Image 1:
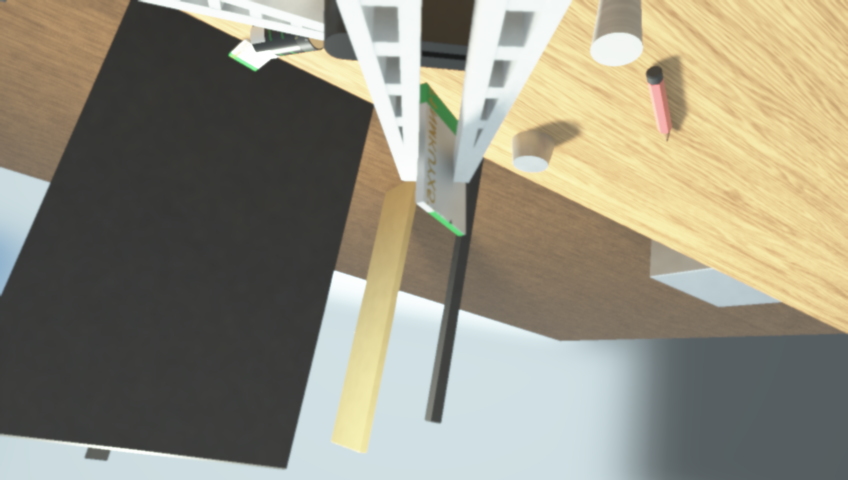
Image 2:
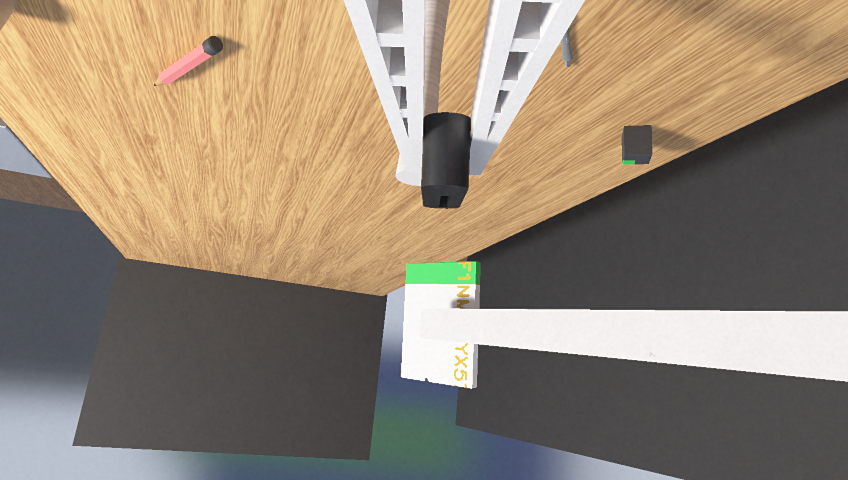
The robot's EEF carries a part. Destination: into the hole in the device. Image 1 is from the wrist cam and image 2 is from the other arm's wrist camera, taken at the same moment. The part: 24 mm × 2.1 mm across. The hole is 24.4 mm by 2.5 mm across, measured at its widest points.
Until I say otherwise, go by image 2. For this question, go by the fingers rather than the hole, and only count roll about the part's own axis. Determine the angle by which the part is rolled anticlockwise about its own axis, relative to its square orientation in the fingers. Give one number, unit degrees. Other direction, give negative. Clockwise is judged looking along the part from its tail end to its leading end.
+28
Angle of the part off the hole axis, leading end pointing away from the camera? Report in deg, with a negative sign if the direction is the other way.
+4
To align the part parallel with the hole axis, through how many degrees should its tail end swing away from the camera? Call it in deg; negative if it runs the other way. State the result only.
+4
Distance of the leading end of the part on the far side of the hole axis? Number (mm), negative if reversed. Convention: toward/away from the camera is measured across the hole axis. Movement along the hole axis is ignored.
+1.9
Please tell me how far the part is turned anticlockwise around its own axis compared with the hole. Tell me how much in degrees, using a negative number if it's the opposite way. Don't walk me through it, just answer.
-51
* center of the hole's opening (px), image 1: [433, 54]
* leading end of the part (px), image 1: [444, 107]
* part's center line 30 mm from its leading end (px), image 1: [442, 212]
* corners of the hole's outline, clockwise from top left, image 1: [390, 47], [477, 56], [474, 61], [388, 53]
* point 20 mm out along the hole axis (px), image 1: [437, 118]
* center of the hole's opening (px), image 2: [444, 201]
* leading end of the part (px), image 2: [441, 262]
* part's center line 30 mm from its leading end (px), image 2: [437, 374]
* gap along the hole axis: 16.4 mm
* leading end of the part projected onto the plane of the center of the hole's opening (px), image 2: [444, 202]
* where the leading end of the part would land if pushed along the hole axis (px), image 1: [440, 55]
